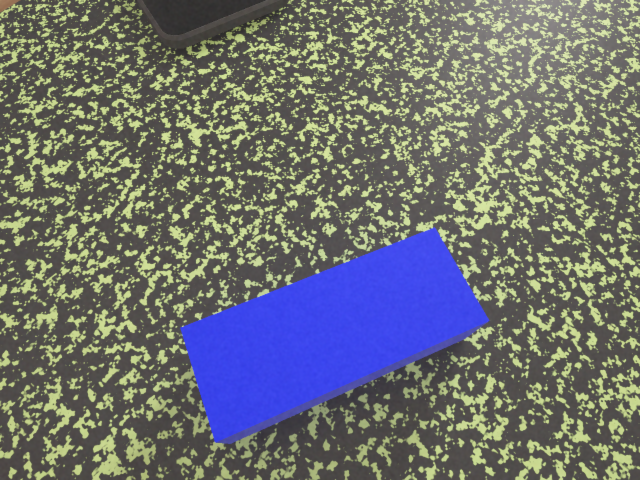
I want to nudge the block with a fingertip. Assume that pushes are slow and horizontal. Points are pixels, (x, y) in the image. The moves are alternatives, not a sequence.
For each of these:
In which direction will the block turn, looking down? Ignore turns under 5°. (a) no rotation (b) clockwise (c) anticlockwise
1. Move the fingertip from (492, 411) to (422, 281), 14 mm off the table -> c
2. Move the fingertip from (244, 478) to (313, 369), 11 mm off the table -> b
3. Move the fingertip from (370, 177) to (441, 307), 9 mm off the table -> b
